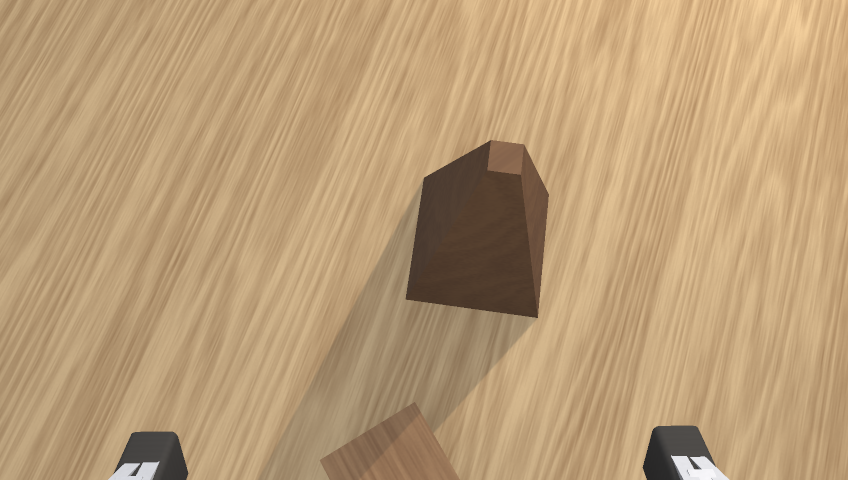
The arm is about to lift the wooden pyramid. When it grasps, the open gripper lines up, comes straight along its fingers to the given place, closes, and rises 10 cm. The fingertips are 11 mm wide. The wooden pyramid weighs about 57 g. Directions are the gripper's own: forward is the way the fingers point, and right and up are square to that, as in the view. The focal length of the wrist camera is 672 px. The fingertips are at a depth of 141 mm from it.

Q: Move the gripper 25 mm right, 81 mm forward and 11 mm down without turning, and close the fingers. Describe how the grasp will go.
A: The fingers miss it, and close on air.
